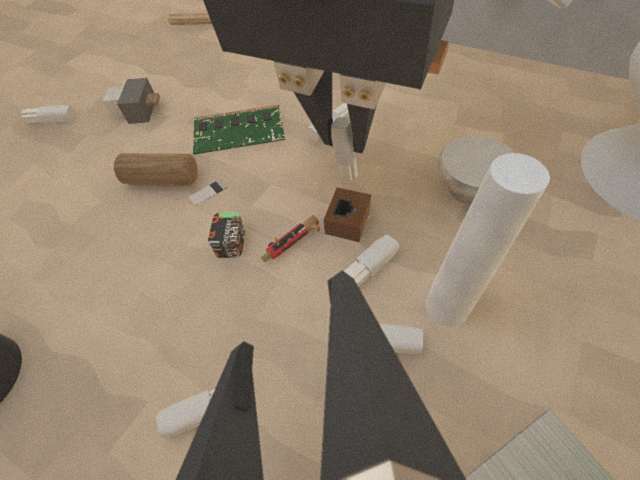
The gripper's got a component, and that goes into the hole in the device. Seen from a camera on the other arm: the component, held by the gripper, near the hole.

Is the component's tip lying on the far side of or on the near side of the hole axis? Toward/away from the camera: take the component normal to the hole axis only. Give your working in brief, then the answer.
Tip at (349, 175), hole at (342, 207)
Gap along the axis ≈ 2.9 mm
Pushed straight in, it lands at (349, 178)
Its miss has a component of 28.9 px to the far side
Scale that way ≈ 1.12 px/mm
Offset = 28.9 / 1.12 = 25.8 mm
Answer: Far side

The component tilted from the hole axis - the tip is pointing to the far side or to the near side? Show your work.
Tip at (349, 175)
30 mm back along its center line: (343, 139)
If it were straight, that would be at (349, 142)
The difference has a component of 2.8 px to the far side
At about 1.09 px/mm, that's 2.8 / 1.09 = 2.6 mm
Its rear end leans asin(2.6 / 30) = 5° that way, so its tip points to the near side
Answer: Near side

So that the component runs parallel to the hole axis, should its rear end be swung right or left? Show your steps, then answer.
Tip at (349, 175)
30 mm back along its center line: (343, 139)
If it were straight, that would be at (349, 142)
The difference has a component of 5.7 px left
At about 1.6 px/mm, that's 5.7 / 1.6 = 3.6 mm
Its rear end leans asin(3.6 / 30) = 7° that way, so its tip points right
Answer: Right

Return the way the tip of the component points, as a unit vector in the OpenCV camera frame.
[0.17, 0.62, 0.76]

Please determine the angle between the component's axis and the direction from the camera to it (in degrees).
49°

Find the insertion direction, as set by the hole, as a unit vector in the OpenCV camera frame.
[0.06, 0.56, 0.83]

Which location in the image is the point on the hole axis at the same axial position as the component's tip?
(342, 204)
